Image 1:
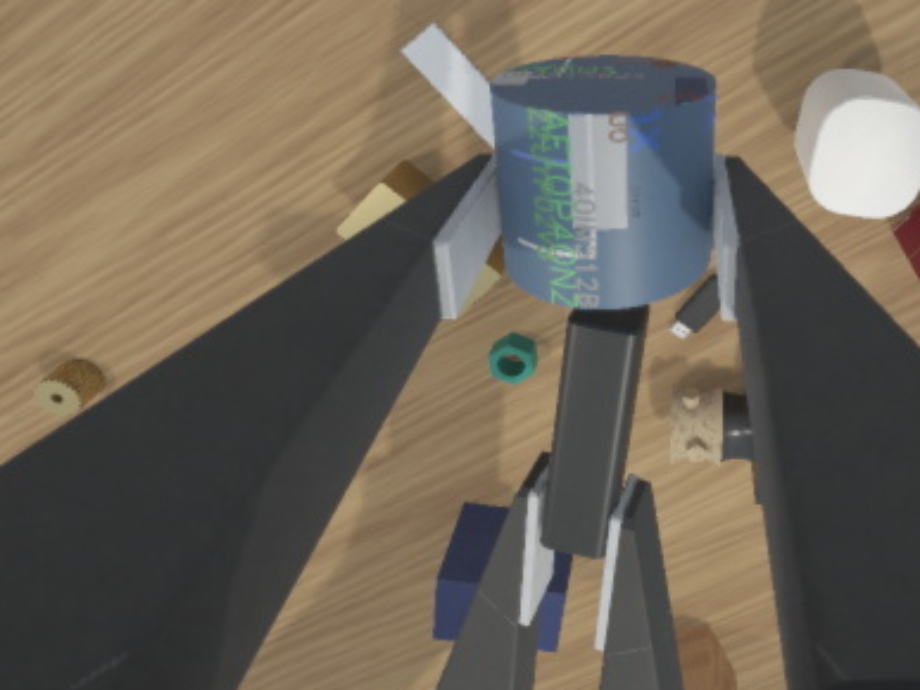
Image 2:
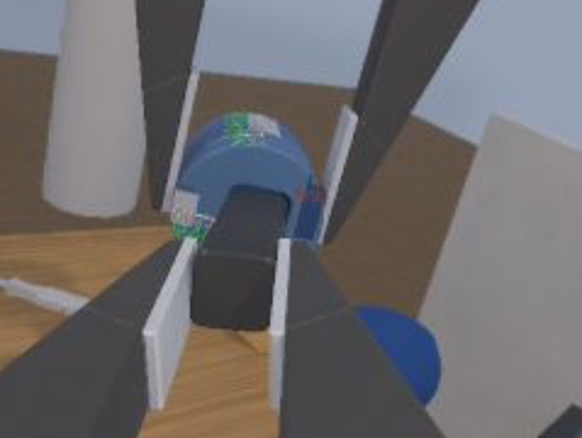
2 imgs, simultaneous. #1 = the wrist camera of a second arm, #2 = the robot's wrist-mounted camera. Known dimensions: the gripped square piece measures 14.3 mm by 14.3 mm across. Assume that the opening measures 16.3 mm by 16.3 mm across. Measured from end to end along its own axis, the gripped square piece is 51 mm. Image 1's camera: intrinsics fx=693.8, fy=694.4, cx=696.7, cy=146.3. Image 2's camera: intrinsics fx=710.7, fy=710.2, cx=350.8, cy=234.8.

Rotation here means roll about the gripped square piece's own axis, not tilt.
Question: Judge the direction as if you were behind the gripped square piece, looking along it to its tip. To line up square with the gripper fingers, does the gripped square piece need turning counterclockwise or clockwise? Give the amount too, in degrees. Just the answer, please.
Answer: Counterclockwise, 6°
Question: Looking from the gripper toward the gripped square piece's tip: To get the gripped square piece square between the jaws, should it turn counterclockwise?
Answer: Yes
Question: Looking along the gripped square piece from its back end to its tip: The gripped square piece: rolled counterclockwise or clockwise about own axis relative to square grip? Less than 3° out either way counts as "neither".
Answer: Clockwise
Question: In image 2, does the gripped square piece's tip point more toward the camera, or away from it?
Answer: Away
